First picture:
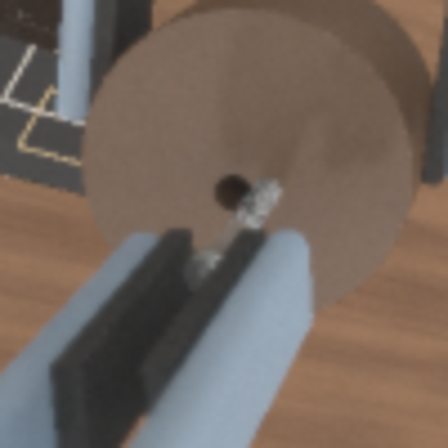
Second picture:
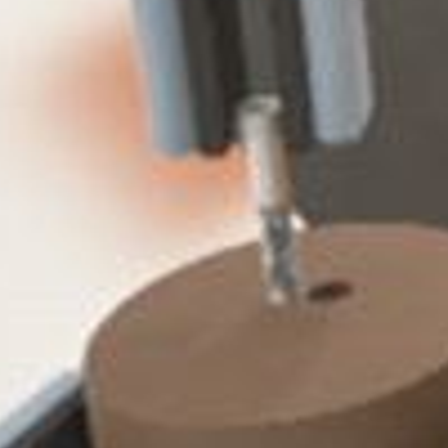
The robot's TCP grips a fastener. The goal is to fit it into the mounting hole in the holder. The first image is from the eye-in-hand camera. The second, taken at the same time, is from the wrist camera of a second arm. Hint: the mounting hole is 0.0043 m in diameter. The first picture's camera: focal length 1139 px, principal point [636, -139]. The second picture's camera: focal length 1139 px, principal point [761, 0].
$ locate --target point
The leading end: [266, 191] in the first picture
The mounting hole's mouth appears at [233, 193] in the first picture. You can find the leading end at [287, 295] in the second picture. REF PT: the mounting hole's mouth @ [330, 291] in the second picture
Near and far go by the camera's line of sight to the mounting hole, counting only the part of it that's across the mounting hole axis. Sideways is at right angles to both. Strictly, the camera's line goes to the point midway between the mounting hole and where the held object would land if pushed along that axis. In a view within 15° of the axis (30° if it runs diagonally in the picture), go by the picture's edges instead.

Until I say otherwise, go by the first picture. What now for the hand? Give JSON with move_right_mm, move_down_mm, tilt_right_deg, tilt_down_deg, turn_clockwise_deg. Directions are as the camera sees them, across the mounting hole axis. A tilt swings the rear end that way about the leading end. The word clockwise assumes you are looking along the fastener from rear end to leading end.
{"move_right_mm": -3.7, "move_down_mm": 0.3, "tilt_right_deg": -1, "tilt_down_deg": 0, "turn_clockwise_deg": 0}
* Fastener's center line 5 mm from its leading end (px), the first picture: [252, 211]
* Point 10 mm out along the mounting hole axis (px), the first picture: [198, 235]
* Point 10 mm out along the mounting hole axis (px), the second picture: [319, 194]
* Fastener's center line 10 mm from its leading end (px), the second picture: [272, 197]
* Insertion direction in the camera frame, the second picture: [0.01, 0.97, 0.25]
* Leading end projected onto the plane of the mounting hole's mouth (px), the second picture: [287, 297]
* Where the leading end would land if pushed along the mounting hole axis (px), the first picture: [267, 190]
